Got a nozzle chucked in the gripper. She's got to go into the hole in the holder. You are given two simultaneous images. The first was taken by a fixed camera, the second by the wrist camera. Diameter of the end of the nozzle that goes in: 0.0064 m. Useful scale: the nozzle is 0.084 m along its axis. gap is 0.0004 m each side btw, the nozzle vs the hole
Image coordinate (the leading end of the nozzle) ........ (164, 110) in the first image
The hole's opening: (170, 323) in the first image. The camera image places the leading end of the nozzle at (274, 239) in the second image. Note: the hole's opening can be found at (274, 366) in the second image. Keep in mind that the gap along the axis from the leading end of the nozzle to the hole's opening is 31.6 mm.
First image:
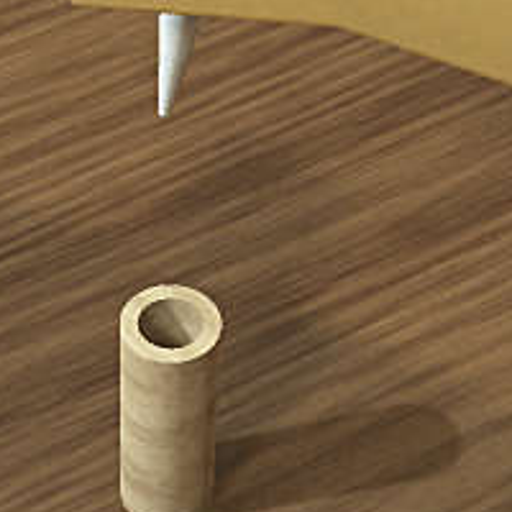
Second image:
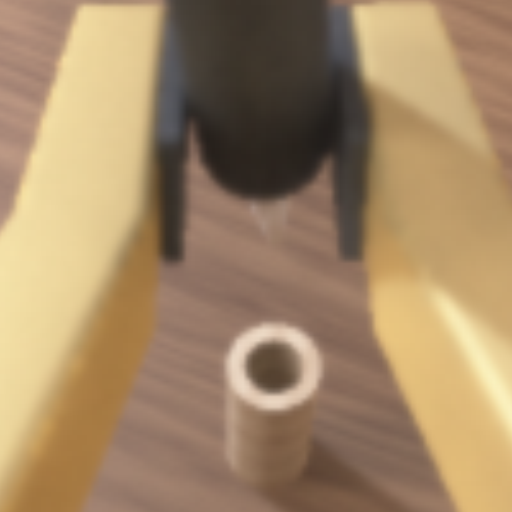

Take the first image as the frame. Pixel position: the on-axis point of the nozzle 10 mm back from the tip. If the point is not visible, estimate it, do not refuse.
(177, 44)

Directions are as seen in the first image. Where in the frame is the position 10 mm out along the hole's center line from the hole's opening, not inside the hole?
(172, 260)

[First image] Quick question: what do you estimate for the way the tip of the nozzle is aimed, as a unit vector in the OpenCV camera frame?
[-0.10, 0.47, 0.88]

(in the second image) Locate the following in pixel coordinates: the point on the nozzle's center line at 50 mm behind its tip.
(250, 21)

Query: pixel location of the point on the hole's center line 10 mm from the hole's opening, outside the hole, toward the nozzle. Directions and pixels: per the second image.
(276, 332)

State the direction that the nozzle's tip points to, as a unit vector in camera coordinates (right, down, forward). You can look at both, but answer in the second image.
[0.06, 0.51, 0.86]

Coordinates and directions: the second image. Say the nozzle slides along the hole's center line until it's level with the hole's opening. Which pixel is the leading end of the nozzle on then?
(267, 361)

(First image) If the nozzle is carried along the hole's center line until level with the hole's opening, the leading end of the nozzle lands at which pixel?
(160, 325)

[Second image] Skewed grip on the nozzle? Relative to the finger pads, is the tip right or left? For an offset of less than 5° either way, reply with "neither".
neither

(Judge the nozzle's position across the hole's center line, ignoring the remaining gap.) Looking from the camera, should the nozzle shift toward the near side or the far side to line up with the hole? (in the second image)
Near side

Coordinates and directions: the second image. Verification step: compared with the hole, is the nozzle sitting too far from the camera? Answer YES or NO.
YES

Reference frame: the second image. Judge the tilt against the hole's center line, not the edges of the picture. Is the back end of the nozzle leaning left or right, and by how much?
Left, 3°

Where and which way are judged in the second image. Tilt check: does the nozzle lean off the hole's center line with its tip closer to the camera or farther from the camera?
Farther

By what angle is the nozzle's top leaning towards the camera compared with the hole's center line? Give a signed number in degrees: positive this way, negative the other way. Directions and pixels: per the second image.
10
